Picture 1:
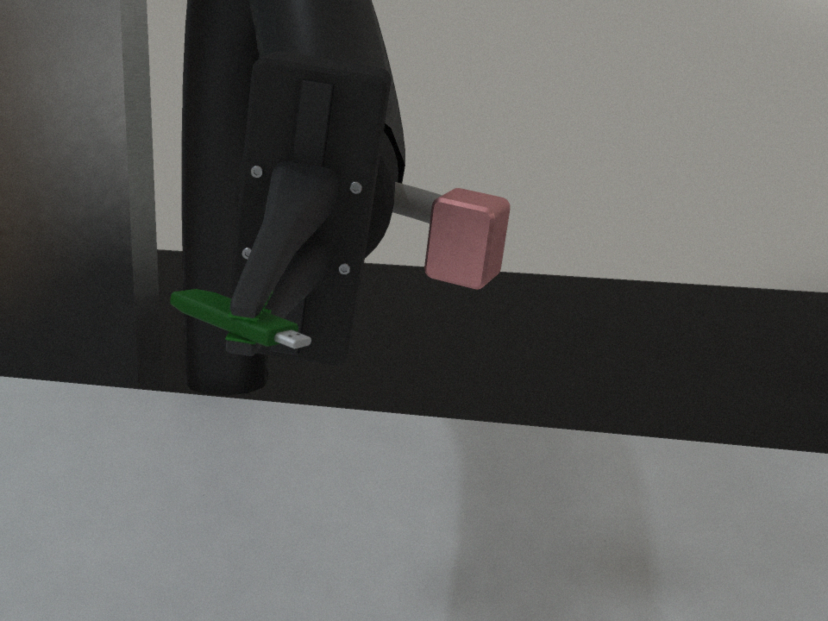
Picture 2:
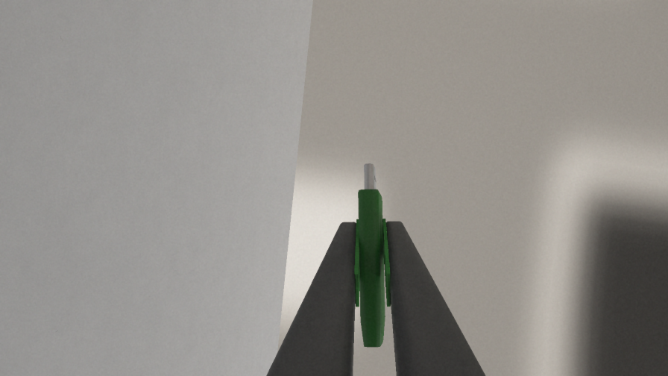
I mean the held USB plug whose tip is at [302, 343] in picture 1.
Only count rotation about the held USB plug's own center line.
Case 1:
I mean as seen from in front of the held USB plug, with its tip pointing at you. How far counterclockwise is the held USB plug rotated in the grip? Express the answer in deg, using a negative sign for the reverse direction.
-5
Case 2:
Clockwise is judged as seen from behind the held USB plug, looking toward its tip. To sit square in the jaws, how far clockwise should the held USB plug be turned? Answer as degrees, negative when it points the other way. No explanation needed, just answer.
5
